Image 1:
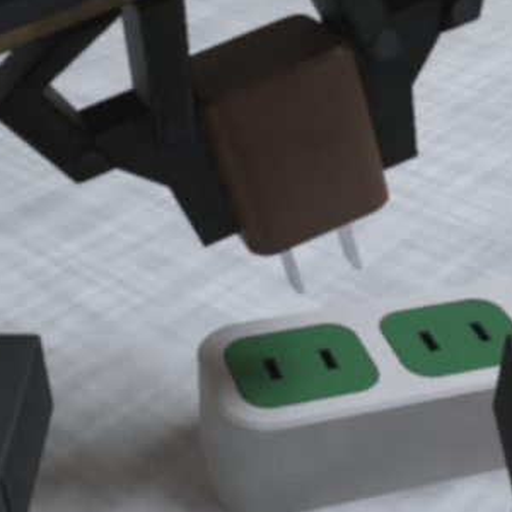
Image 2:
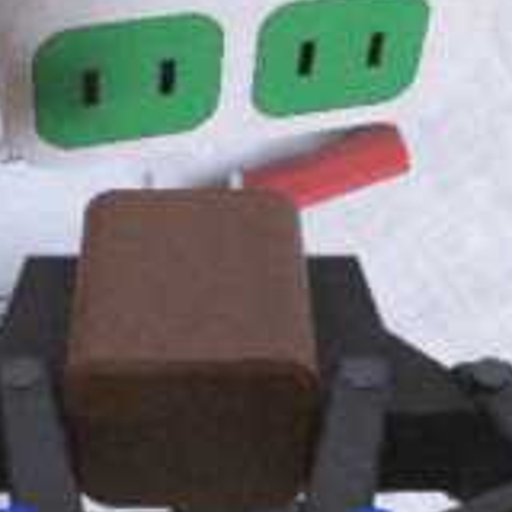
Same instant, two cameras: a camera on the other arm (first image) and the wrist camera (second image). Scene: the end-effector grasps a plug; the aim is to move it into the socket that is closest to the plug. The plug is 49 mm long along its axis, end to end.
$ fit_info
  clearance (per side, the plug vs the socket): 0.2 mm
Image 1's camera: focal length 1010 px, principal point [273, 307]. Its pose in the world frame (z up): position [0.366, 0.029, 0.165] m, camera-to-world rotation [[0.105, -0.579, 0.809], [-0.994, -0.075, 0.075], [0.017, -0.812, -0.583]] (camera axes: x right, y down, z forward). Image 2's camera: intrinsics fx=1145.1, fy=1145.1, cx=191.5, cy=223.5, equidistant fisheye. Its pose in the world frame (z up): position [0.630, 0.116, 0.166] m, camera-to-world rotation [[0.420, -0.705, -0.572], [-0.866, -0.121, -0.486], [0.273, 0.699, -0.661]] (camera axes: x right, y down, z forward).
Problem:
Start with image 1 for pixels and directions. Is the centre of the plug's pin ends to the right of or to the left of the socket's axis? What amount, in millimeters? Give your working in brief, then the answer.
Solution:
Tip at [325, 275], socket at [300, 363]
Gap along the axis ≈ 23.7 mm
Pushed straight in, it lands at [320, 366]
Its miss has a component of 20.0 px to the right
Scale that way ≈ 4.6 px/mm
Offset = 20.0 / 4.6 = 4.3 mm
Answer: Right, 4.3 mm
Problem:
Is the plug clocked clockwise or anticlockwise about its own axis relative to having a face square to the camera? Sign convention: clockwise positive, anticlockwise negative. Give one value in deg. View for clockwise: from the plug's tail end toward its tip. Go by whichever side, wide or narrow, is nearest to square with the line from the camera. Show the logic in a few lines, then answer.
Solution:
Across its tip, its midline runs from [293, 289] to [356, 261]
Square to the camera, that would run from [292, 286] to [359, 265]
So it's rolled about 12° anticlockwise
Answer: -12
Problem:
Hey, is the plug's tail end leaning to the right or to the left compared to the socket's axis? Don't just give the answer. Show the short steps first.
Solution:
Tip at [325, 275]
30 mm back along its center line: [285, 146]
If it were straight, that would be at [333, 141]
The difference has a component of 47.7 px to the left
At about 5.36 px/mm, that's 47.7 / 5.36 = 8.9 mm
Its tail end leans asin(8.9 / 30) = 17° that way, so its tip points to the right
Answer: Left
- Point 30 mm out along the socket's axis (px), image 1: [305, 246]
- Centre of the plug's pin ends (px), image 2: [192, 188]
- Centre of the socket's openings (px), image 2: [129, 83]
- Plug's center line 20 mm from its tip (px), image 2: [192, 280]
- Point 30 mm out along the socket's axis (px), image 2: [178, 212]
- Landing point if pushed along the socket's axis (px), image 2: [152, 89]
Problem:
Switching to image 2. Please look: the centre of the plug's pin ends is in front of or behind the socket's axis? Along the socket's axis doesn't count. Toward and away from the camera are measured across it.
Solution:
Behind
